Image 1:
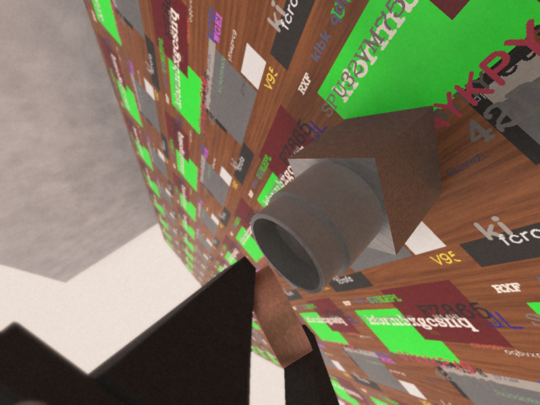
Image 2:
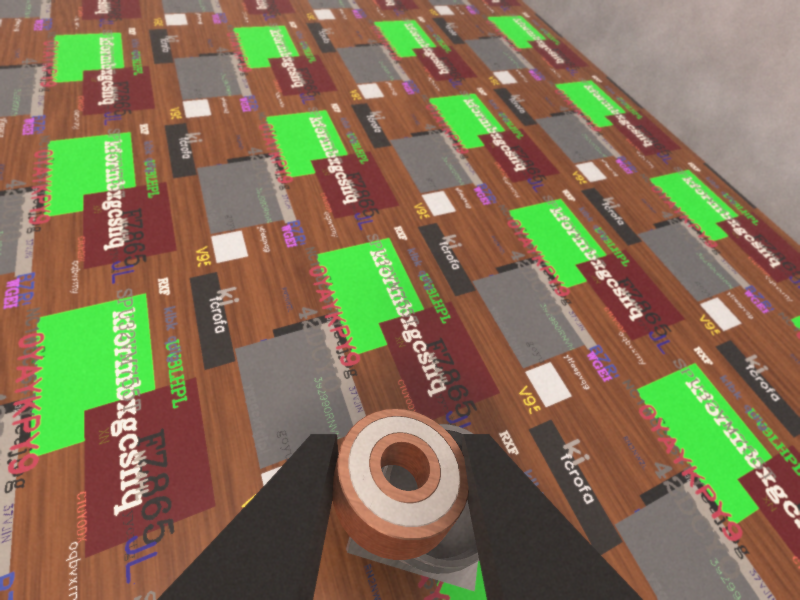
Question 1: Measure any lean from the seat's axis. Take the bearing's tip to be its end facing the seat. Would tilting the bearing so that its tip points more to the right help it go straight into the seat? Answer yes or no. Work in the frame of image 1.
no
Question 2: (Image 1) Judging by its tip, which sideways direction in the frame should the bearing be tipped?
Left
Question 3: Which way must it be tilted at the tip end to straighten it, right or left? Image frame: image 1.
left
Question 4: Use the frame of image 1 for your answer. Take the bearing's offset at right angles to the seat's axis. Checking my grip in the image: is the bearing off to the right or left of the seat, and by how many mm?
Right, 15.2 mm
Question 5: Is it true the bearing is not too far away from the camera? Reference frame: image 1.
No
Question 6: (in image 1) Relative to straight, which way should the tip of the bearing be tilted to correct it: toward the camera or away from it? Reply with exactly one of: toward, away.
away
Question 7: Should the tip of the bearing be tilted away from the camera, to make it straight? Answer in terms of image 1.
Yes
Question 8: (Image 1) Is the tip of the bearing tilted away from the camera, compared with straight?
No
